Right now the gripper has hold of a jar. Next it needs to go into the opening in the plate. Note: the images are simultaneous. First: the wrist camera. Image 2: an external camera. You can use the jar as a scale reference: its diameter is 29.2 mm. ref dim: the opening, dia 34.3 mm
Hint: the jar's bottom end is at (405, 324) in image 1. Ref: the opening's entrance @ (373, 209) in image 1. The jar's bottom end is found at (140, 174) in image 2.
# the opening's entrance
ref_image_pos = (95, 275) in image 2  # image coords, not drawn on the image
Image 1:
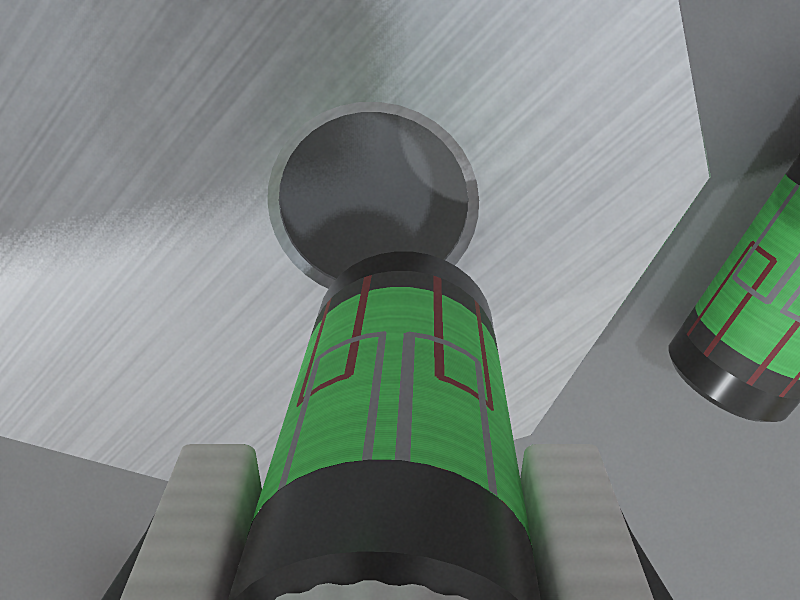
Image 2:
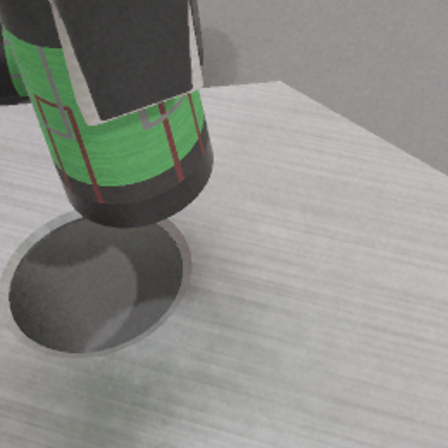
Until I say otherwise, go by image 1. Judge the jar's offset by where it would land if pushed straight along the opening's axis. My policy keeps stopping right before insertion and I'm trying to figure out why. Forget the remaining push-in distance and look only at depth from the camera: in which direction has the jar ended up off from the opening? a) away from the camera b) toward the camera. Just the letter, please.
a
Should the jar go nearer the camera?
Yes
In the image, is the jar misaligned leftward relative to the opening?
No
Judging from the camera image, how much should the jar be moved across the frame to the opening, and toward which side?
6.6 mm toward the left
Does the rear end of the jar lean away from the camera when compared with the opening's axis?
No
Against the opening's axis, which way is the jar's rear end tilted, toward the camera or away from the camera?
Toward
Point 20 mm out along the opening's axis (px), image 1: (367, 261)
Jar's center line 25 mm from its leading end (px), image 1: (398, 421)
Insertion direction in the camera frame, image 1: [0.01, -0.52, 0.85]
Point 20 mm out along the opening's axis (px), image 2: (74, 207)
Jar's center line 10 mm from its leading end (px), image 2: (130, 139)
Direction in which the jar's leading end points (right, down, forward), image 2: [0.10, 0.74, 0.67]
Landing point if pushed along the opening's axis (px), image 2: (154, 229)
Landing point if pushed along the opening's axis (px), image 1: (405, 278)
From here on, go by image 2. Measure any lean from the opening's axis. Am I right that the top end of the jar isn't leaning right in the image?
Yes
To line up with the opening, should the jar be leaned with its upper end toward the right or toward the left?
Its upper end should be leaned toward the right.
